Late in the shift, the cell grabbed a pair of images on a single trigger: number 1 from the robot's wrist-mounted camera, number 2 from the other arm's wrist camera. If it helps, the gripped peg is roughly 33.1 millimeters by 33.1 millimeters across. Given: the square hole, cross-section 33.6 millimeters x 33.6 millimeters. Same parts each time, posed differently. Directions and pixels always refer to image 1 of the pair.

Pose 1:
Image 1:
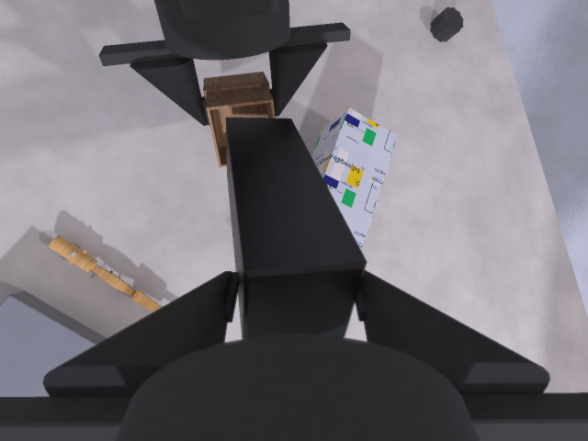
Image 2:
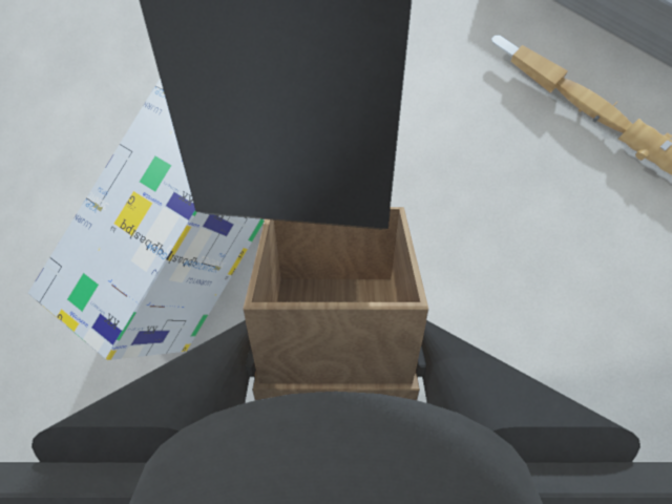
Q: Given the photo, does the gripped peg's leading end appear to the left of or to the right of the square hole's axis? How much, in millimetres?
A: right, 5.3 mm
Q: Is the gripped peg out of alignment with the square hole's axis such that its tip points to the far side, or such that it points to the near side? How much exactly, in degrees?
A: 0°
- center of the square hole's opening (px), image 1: [245, 135]

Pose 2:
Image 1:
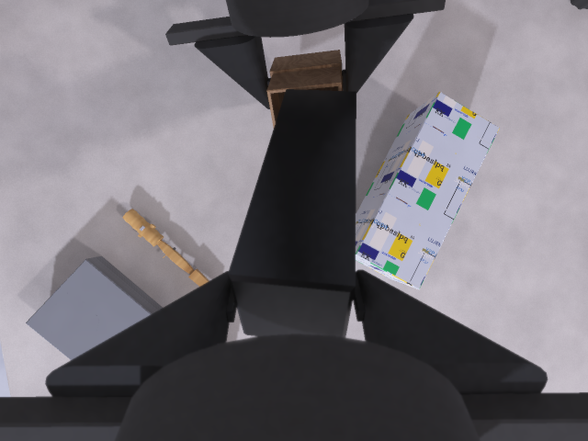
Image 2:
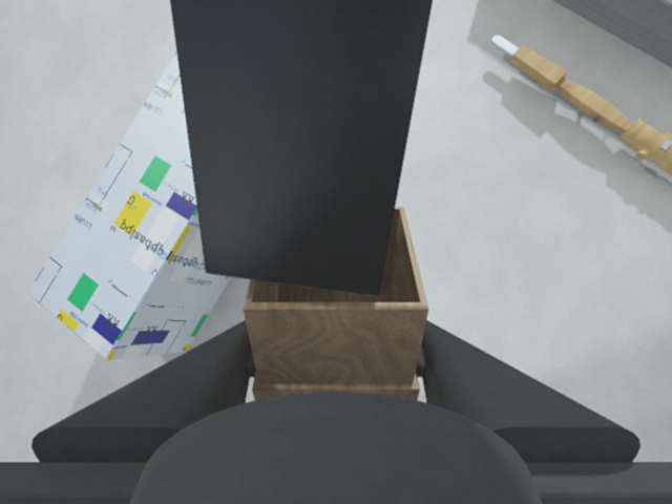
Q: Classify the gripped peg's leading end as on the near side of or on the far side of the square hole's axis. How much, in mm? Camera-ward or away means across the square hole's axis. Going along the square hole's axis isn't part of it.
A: near side, 2.2 mm
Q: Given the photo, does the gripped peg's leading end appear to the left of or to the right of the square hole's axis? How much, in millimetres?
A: right, 6.4 mm
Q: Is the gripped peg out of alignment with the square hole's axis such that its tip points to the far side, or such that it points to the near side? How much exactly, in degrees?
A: near side, 6°
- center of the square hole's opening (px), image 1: [307, 122]

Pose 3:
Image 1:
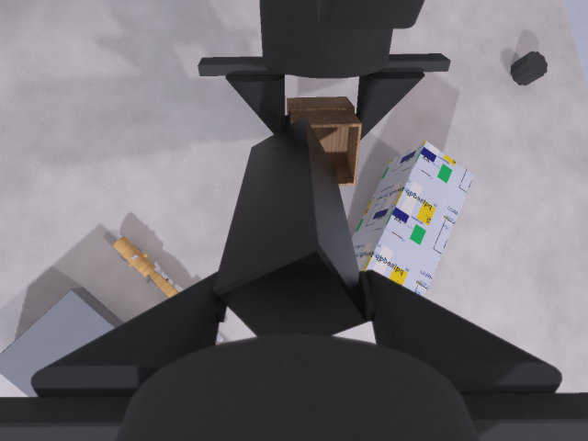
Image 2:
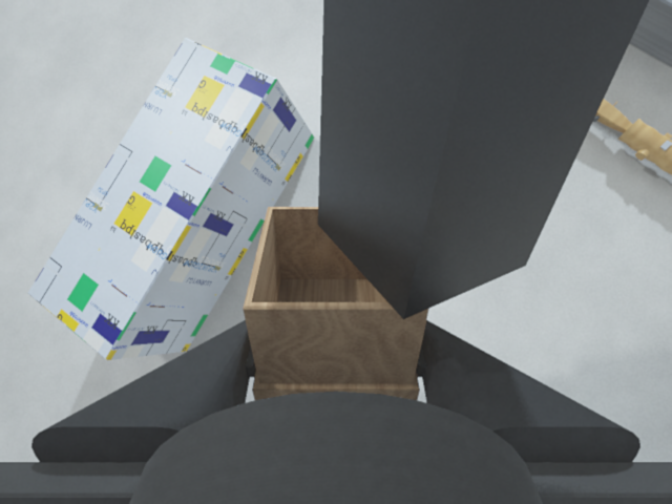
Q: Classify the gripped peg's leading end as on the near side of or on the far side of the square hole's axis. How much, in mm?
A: near side, 5.5 mm
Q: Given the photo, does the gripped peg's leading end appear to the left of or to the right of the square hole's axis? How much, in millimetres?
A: left, 17.4 mm
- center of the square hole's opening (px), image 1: [326, 157]

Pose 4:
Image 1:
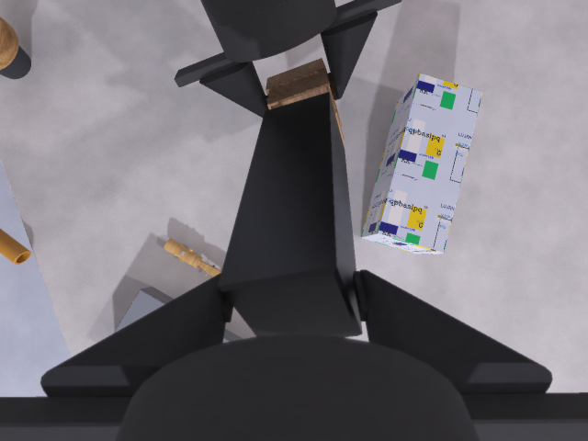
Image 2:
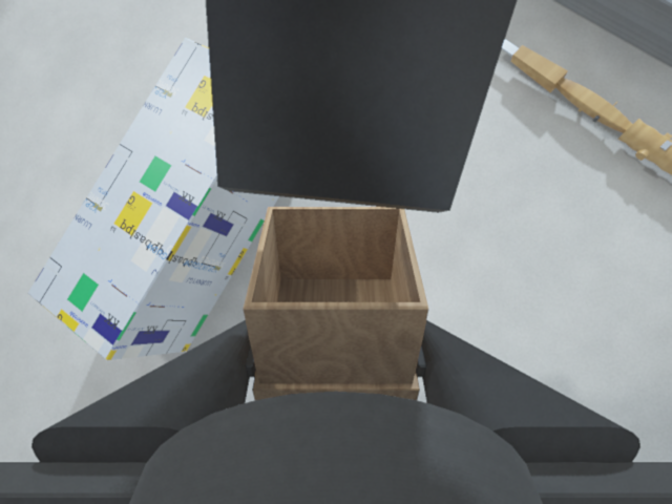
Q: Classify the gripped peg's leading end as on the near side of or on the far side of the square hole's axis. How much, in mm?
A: near side, 6.7 mm
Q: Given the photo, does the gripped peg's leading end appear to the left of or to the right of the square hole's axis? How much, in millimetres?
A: left, 1.1 mm
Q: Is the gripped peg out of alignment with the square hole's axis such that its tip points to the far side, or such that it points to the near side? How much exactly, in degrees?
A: near side, 5°
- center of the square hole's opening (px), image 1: [307, 123]
